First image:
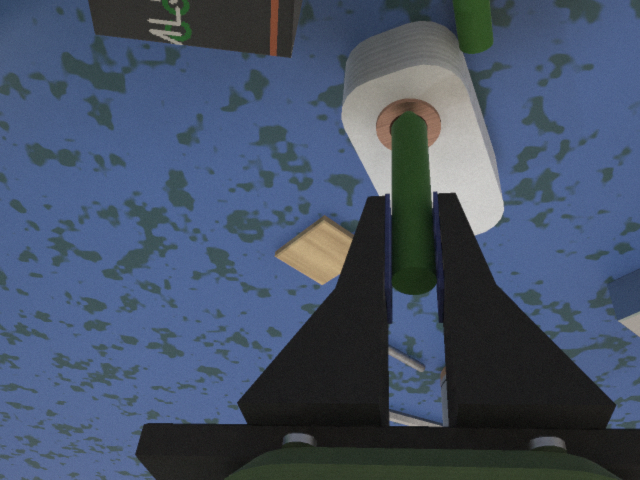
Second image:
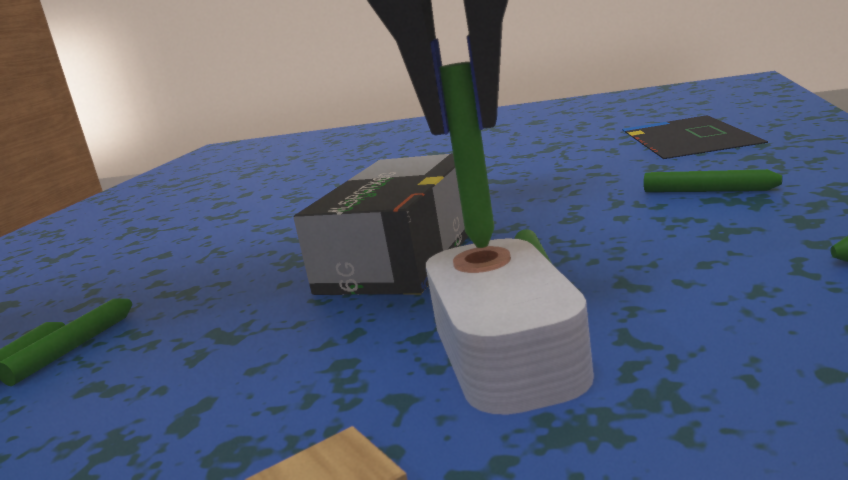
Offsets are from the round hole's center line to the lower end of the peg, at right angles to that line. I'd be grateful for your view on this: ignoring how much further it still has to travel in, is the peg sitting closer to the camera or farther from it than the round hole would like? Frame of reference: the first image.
closer
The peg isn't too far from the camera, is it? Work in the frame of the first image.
No, it isn't.
